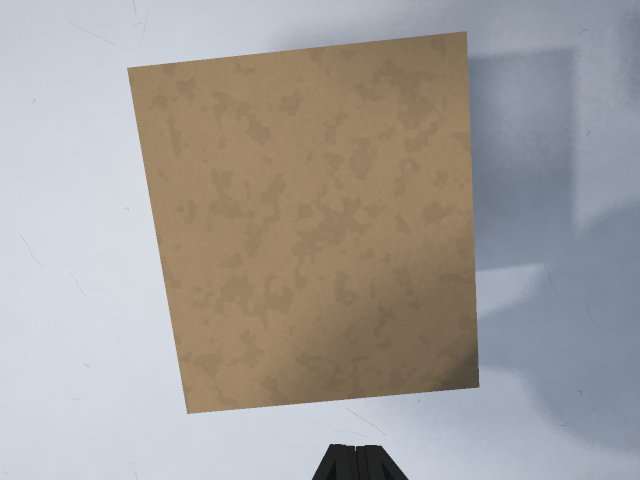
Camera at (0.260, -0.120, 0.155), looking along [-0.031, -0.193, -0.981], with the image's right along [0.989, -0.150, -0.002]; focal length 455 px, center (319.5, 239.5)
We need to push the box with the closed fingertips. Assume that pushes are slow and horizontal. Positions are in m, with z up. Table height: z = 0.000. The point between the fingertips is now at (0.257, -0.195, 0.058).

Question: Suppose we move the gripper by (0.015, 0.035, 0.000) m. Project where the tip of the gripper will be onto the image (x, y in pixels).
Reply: (397, 319)

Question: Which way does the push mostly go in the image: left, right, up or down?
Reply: up

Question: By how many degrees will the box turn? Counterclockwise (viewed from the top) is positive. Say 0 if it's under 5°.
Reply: 10
